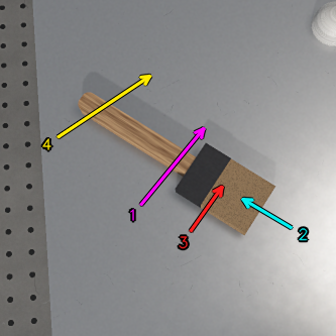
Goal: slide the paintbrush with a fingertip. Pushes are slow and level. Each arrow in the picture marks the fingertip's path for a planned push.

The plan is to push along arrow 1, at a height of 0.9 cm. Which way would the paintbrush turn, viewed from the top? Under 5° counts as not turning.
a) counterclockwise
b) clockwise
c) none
b
